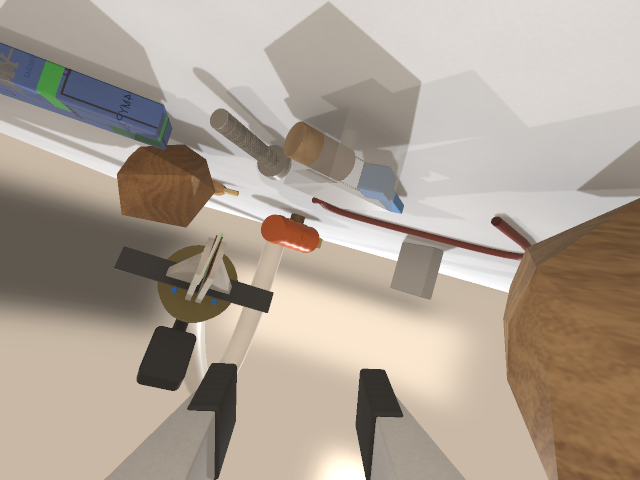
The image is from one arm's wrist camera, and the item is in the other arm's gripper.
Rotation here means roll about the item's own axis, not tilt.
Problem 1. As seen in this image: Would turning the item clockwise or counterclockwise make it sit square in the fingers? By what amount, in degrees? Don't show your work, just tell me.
4° counterclockwise

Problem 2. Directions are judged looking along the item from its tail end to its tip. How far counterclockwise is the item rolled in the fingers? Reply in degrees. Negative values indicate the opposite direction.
+4

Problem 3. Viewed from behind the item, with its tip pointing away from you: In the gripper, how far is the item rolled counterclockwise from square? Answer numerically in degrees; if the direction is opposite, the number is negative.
+4

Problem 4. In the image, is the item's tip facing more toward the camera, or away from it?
Toward

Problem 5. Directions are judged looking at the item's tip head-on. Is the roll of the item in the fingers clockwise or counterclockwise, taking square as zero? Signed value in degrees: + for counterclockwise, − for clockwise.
-4
